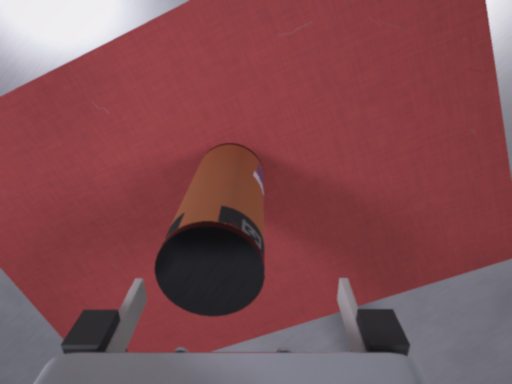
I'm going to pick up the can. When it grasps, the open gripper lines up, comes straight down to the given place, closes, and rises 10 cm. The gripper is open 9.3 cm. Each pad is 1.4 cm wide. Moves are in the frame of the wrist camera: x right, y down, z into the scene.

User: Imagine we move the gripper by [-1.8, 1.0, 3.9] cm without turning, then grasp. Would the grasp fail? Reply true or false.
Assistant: true

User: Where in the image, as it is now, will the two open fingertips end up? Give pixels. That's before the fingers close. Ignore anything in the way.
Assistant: [137, 287] and [292, 286]

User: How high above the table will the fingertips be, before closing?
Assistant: 10.4 cm
